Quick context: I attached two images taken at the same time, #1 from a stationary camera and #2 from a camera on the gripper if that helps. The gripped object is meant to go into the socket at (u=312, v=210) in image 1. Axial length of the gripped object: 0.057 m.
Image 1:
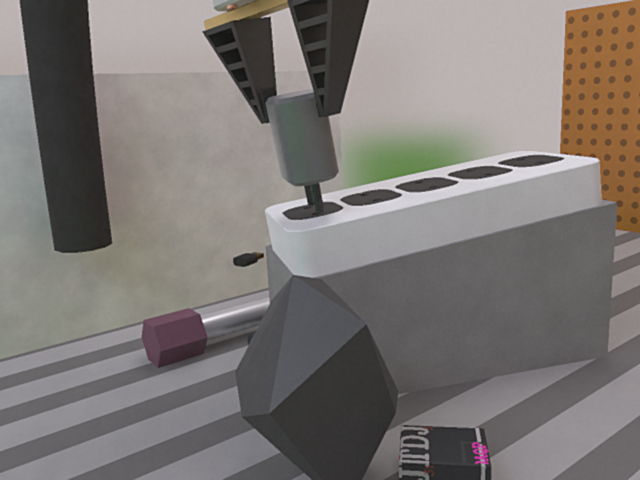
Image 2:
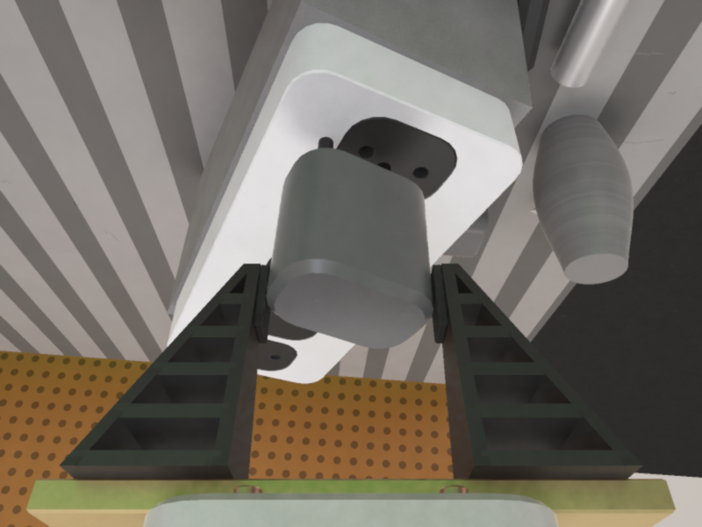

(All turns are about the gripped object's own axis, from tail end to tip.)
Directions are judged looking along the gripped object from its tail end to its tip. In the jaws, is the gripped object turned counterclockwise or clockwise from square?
Clockwise
